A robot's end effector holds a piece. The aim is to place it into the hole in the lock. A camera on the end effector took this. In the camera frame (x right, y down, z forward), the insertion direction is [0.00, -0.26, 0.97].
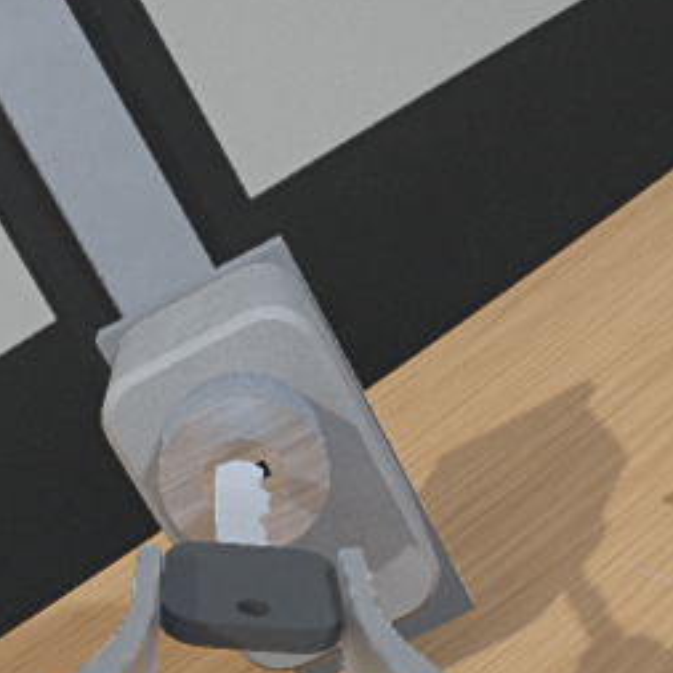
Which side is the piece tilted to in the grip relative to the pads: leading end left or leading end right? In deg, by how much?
0 degrees
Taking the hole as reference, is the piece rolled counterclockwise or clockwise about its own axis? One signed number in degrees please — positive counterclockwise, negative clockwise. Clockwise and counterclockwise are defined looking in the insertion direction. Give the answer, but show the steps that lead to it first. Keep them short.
Across its leading end, its midline runs from (234, 467) to (249, 468)
Matched to the hole, that would run from (234, 471) to (248, 464)
So it's rolled about 34° clockwise
Answer: -34
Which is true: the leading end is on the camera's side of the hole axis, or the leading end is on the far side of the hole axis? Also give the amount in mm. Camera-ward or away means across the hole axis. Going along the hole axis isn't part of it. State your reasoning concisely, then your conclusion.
Leading end at (241, 468), hole at (244, 479)
Gap along the axis ≈ 6.6 mm
Pushed straight in, it lands at (240, 453)
Its miss has a component of 26.1 px towards the camera
Scale that way ≈ 5.76 px/mm
Offset = 26.1 / 5.76 = 4.5 mm
Answer: Camera's side, 4.5 mm
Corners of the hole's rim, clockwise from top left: (216, 483), (263, 459), (272, 474), (225, 498)
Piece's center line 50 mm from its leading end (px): (252, 627)
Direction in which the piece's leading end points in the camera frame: [0.00, -0.26, 0.97]
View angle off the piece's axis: 22 degrees
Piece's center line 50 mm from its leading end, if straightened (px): (252, 627)
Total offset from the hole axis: 4.5 mm
